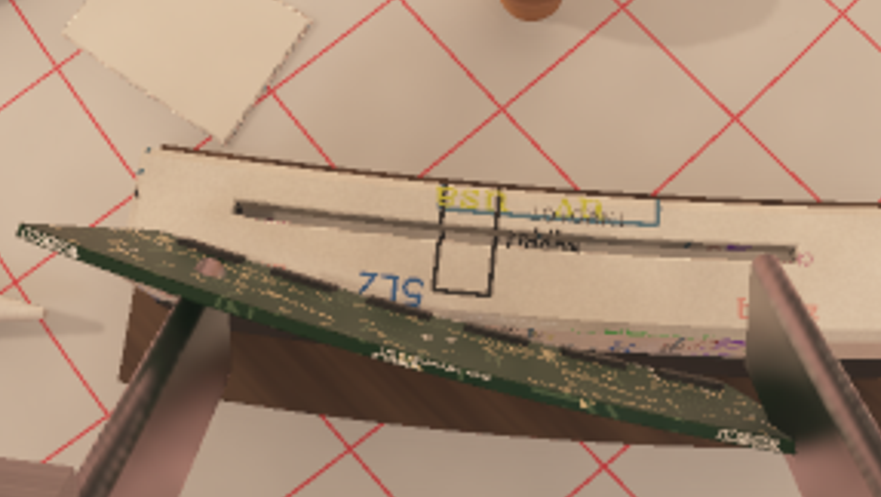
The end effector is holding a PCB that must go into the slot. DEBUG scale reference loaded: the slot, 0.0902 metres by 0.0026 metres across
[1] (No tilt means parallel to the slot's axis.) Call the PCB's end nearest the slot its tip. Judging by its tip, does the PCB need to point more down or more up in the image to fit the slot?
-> down
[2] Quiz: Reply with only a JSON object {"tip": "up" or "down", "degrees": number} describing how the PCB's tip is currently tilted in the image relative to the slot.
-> {"tip": "up", "degrees": 11.4}
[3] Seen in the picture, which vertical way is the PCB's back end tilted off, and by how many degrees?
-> Down, 11.4°
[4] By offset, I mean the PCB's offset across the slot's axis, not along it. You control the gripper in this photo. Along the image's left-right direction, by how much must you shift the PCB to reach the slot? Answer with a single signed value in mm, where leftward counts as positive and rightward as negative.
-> -12 mm
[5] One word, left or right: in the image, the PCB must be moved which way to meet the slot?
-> right
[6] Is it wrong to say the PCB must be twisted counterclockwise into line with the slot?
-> No
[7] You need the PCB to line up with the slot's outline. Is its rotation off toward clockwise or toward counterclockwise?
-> It's off toward clockwise.
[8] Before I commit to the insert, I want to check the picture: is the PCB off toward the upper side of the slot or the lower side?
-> It's off toward the lower side in the picture.
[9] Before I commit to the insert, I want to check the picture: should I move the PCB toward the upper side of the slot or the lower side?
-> Move it toward the upper side in the picture.
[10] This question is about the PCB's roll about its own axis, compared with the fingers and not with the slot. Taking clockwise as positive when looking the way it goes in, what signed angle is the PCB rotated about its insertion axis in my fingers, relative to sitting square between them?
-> 15.6°
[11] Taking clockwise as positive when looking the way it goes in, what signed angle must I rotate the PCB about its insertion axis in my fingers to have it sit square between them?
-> -15.6°
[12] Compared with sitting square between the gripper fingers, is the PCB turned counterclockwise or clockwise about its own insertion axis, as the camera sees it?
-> Clockwise
